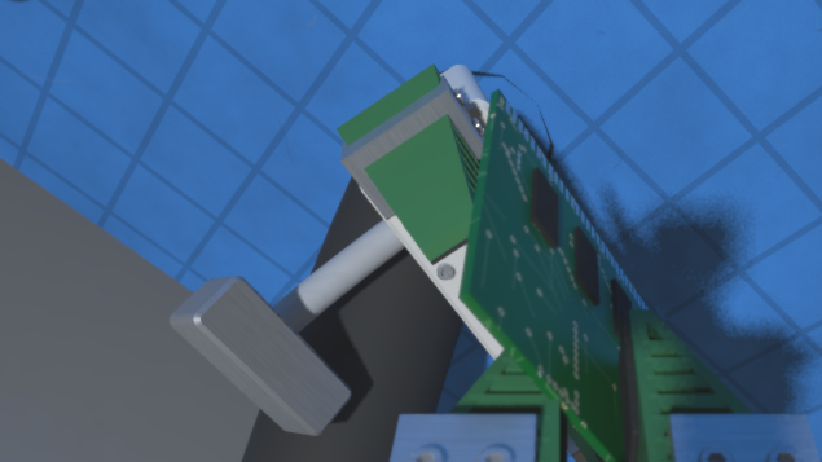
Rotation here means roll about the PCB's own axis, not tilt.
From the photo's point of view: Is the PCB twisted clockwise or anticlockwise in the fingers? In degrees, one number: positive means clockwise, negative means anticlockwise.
-31

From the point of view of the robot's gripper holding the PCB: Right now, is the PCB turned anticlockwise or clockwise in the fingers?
anticlockwise
